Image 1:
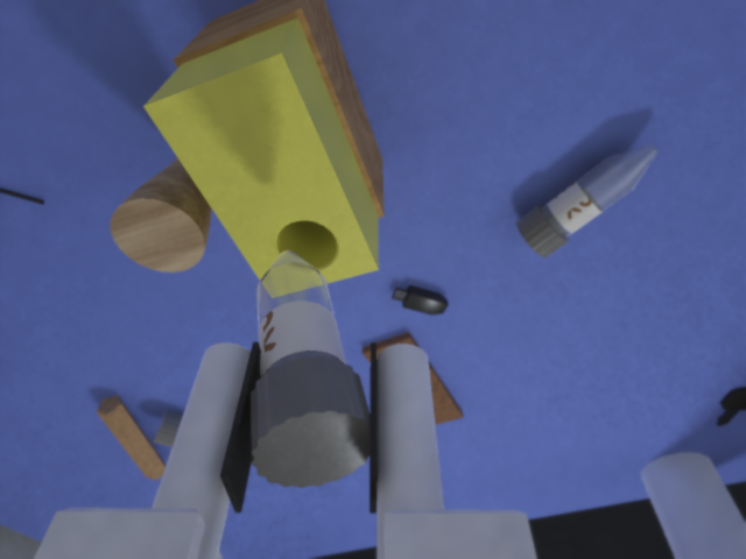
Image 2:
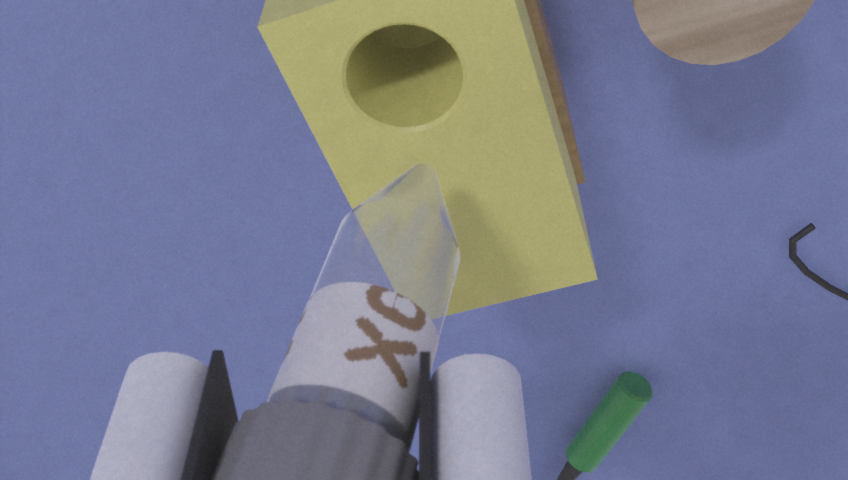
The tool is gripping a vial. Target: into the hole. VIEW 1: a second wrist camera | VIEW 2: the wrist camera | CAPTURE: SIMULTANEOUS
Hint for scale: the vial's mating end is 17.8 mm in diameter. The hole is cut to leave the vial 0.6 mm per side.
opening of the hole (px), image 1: [306, 247]
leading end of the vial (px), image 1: [287, 256]
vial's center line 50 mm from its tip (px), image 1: [307, 395]
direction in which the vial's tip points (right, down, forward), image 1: [-0.22, -0.59, 0.78]
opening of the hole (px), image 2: [404, 80]
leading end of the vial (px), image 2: [423, 175]
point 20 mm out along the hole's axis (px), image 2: [401, 152]
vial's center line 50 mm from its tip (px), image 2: [327, 456]
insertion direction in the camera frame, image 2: [0.00, -0.66, 0.75]
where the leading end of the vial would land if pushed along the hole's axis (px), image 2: [423, 121]
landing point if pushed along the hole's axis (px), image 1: [294, 226]

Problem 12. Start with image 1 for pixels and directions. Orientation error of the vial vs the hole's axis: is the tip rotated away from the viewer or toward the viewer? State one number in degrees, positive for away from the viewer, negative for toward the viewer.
+7

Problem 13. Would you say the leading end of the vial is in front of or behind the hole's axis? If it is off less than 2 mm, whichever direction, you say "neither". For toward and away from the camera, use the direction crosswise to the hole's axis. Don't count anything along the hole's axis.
in front

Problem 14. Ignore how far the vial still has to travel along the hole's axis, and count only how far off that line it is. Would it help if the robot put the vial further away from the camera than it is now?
Yes

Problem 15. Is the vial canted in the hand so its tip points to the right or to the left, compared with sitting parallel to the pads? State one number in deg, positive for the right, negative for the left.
-12

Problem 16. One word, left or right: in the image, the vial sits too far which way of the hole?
left

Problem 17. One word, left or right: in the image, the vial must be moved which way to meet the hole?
right

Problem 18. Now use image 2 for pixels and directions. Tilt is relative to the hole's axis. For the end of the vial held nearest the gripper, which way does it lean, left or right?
left

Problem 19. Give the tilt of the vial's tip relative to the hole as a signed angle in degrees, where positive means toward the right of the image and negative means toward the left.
+12°
